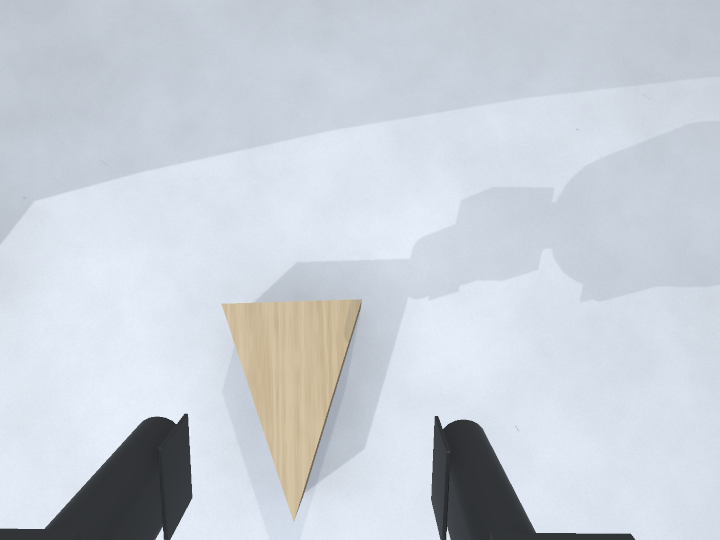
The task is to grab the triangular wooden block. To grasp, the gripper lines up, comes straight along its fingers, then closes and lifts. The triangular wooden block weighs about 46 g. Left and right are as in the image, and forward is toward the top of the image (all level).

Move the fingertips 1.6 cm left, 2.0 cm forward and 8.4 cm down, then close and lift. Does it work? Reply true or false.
true

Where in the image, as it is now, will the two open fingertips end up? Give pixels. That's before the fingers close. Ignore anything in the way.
(223, 364) and (361, 365)

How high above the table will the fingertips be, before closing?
1.6 cm
